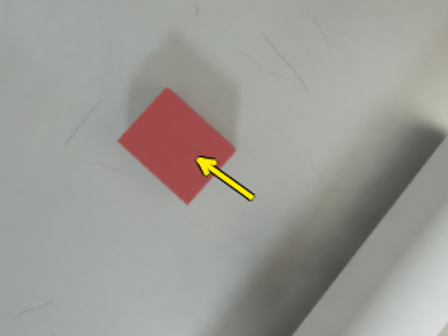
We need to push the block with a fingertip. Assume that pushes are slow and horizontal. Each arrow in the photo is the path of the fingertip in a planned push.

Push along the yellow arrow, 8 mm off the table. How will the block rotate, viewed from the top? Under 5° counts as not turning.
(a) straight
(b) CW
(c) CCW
a
